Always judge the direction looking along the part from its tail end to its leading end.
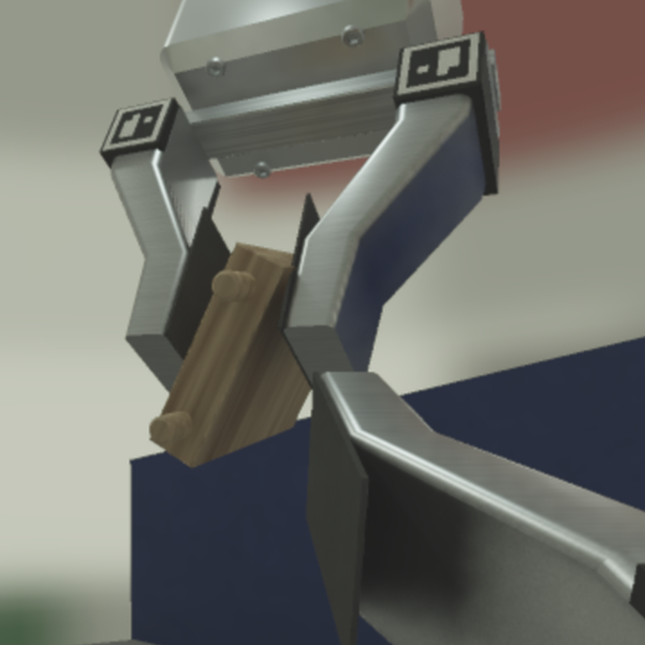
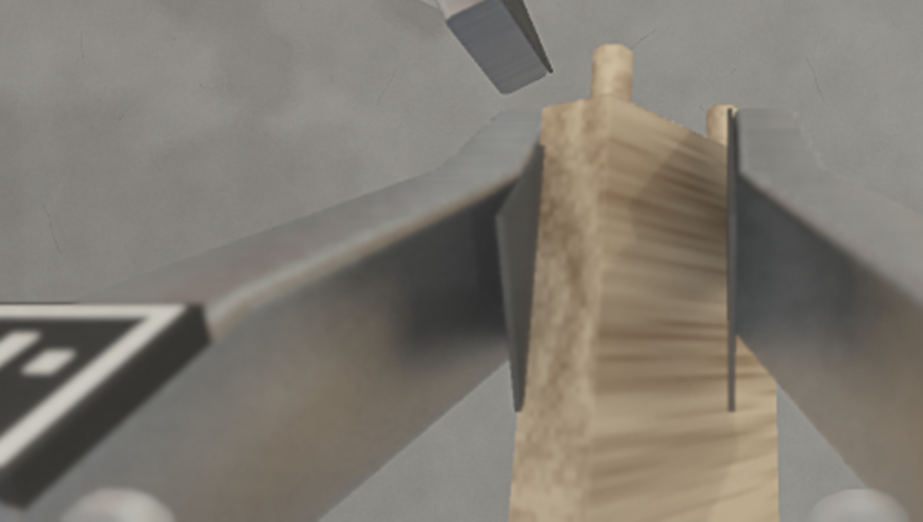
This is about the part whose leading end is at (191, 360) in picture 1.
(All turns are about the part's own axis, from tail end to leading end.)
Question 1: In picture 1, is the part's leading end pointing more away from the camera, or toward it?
Toward
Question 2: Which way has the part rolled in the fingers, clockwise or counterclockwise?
Counterclockwise
